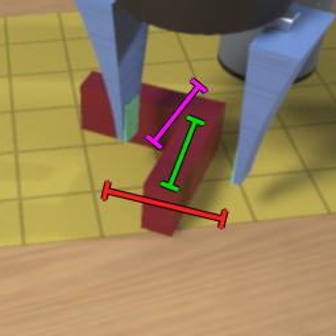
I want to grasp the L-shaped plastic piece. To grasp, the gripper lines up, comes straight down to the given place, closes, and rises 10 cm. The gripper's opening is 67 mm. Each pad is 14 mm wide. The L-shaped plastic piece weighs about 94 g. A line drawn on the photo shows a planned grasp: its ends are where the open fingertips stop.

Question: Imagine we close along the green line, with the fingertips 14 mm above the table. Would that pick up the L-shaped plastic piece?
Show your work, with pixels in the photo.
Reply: Open fingertips: (169, 186) and (195, 120)
Way in: a finger hits the L-shaped plastic piece at (183, 163).
Answer: No.
